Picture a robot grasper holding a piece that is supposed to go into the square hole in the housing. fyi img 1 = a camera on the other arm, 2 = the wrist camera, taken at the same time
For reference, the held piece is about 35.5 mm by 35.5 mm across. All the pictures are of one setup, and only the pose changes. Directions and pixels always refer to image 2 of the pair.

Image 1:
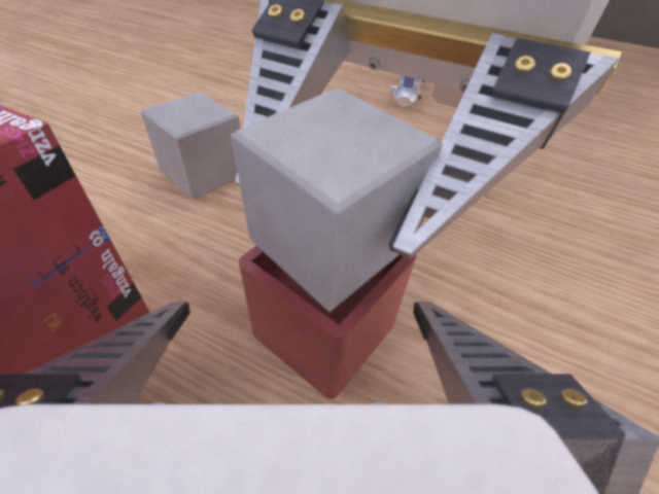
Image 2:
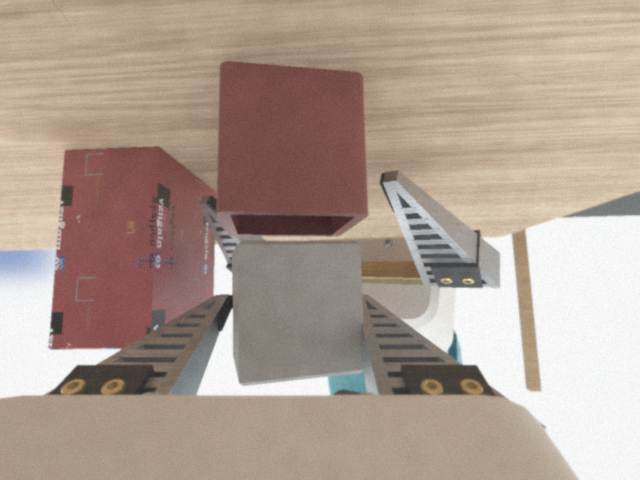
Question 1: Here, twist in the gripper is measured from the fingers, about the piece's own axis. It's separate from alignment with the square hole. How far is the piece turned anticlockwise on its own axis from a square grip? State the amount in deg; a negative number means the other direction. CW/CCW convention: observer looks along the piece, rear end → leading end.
-16

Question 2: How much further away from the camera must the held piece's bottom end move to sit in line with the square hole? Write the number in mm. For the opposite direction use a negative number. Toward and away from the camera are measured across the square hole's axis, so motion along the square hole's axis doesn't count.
0.0

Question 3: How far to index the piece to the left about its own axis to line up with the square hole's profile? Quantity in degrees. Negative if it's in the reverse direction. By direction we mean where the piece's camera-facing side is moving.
7

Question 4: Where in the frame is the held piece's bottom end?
(289, 245)

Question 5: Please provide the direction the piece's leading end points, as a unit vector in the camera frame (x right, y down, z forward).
[-0.03, -1.00, 0.09]

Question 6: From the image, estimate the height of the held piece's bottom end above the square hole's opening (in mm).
6.3

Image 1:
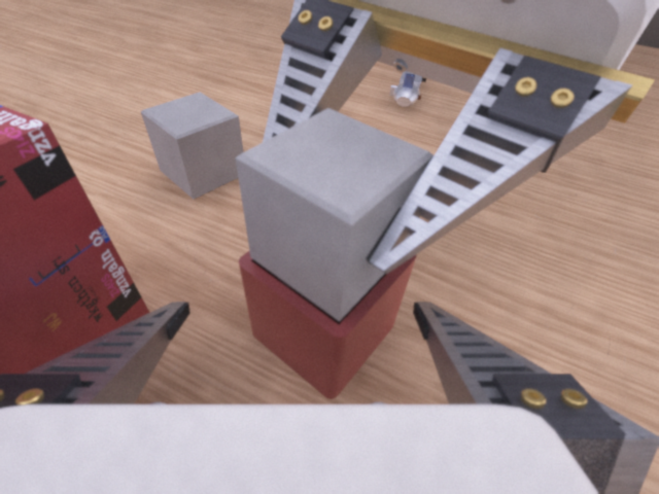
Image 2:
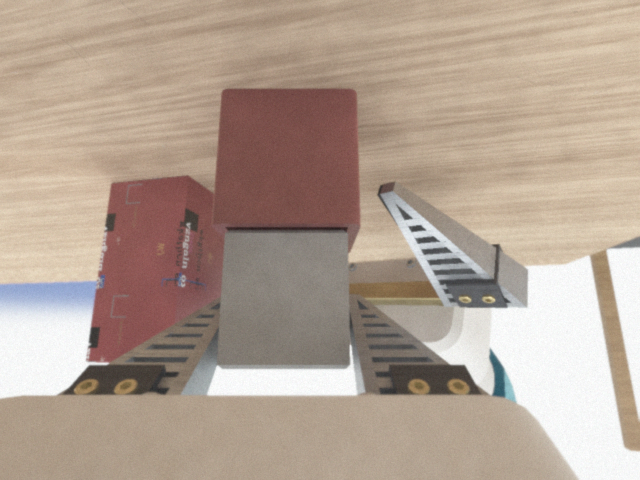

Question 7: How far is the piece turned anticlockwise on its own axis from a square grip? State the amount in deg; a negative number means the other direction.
0

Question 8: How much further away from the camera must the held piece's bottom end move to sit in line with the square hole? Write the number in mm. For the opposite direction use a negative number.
0.0

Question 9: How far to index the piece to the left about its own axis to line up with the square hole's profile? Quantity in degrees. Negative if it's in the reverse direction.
0

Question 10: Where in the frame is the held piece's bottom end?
(291, 243)

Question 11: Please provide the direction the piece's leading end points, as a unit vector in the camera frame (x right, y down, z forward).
[0.00, -0.97, 0.23]

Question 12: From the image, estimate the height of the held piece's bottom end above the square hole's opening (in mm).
0.6
